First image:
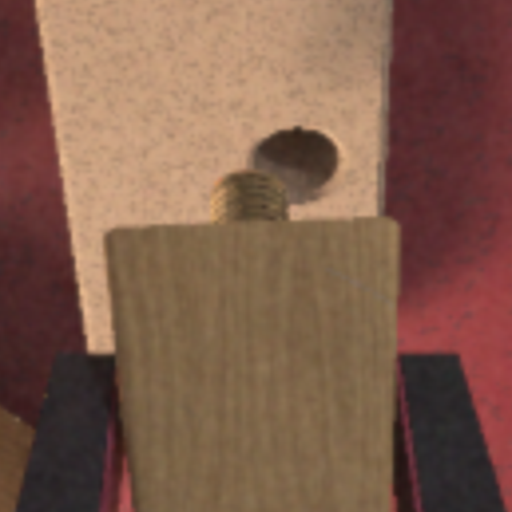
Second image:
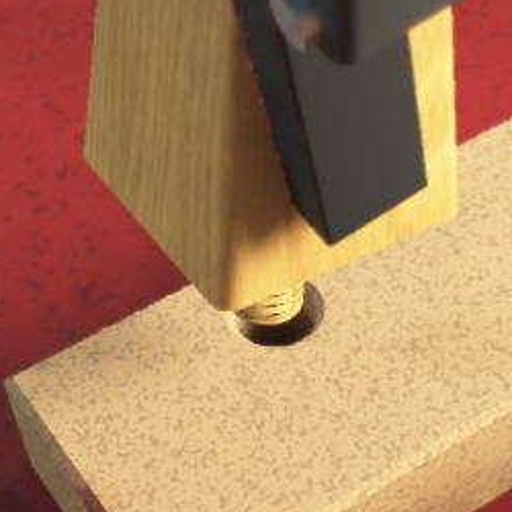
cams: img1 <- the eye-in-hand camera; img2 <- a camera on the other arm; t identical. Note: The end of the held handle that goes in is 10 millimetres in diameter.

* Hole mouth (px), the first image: (297, 165)
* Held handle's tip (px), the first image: (248, 194)
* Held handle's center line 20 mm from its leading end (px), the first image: (253, 318)
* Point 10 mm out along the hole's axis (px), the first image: (299, 215)
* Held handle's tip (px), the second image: (264, 299)
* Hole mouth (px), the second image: (275, 309)
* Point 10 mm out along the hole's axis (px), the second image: (270, 259)
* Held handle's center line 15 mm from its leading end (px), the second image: (267, 209)
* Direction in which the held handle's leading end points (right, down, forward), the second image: [-0.03, 0.66, 0.75]
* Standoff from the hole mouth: 11 mm
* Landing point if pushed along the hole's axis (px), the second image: (269, 355)
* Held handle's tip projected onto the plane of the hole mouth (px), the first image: (248, 138)
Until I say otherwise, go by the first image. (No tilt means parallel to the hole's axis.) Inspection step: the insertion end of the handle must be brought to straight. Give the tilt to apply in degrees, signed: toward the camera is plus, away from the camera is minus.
-6°
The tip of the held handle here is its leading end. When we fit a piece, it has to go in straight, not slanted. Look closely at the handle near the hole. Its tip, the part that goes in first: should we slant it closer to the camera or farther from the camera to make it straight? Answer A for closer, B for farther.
B
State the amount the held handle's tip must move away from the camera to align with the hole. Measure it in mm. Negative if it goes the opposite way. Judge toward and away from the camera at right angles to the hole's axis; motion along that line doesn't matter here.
5
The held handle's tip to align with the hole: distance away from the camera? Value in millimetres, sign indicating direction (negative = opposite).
5
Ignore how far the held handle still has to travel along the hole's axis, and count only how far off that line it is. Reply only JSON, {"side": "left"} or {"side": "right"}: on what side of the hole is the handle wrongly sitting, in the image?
{"side": "left"}
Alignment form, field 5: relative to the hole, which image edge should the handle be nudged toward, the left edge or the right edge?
Right edge
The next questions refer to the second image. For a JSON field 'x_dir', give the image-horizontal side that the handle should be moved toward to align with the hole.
right
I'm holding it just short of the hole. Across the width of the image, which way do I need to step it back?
To the right.
